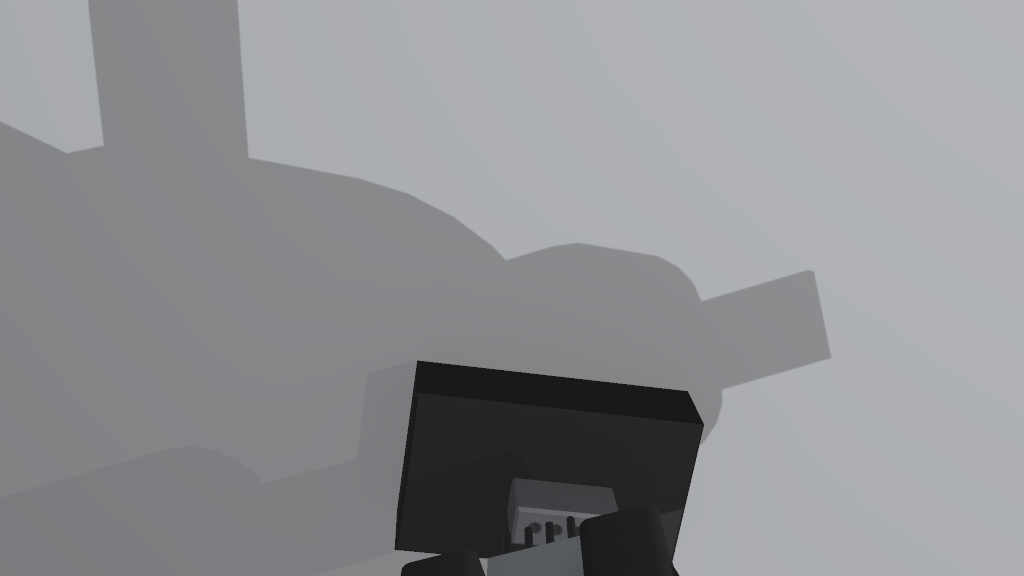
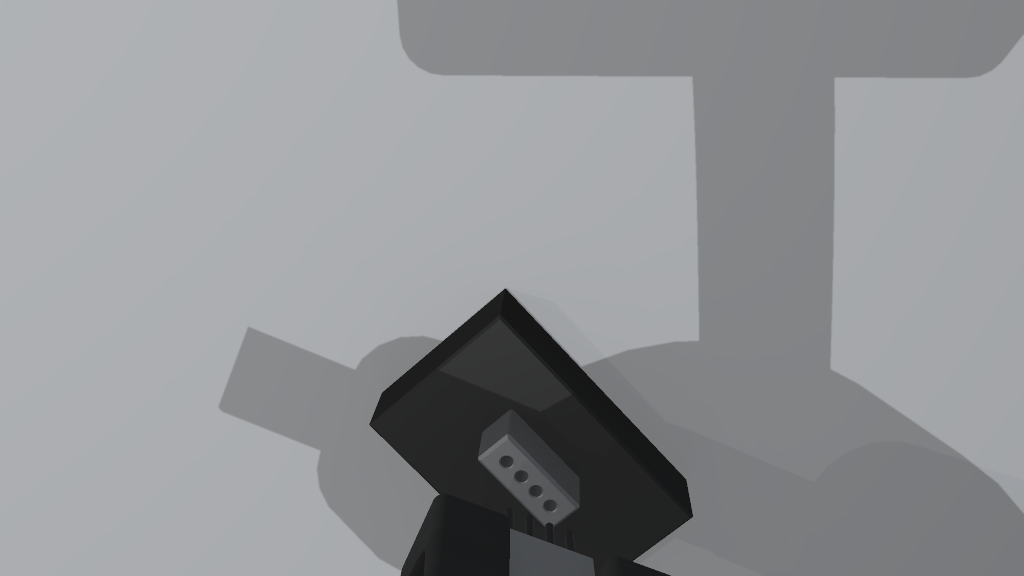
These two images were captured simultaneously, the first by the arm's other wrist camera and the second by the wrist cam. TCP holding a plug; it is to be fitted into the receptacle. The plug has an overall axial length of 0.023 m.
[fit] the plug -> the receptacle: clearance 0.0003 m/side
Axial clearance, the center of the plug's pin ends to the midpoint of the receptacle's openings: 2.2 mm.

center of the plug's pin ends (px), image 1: (538, 527)
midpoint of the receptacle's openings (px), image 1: (565, 531)
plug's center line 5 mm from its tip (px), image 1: (539, 552)
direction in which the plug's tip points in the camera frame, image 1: [0.00, -0.35, 0.94]
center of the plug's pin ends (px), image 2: (539, 522)
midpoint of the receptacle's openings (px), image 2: (528, 484)
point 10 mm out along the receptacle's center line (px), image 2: (524, 529)
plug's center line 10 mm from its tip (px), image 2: (541, 573)
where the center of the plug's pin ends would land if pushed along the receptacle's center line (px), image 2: (539, 513)
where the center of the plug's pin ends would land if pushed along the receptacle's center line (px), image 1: (537, 517)

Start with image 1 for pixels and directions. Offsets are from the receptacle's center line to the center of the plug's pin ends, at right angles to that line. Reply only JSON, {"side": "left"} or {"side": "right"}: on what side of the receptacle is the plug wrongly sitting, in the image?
{"side": "left"}

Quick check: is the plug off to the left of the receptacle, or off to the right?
It's off to the left.

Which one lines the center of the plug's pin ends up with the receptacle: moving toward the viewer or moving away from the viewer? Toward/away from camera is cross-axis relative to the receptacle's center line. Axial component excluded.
away

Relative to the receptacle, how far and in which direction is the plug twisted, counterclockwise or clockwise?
It's twisted 25° counterclockwise.

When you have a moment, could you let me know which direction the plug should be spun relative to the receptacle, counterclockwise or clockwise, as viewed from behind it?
Clockwise

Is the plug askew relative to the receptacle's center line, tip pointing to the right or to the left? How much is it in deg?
right, 4°

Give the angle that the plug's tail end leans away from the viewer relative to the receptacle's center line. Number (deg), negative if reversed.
0

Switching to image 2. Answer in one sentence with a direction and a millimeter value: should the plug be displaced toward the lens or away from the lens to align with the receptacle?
It should be displaced 3.7 mm toward the lens.

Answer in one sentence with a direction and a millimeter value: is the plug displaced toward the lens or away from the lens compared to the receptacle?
It is displaced 3.7 mm away from the lens.
